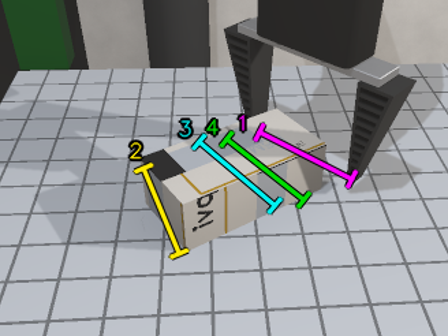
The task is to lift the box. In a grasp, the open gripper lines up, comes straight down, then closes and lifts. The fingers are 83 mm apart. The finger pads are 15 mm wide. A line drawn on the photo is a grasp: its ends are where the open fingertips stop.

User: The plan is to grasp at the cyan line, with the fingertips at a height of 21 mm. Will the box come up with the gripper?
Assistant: Yes
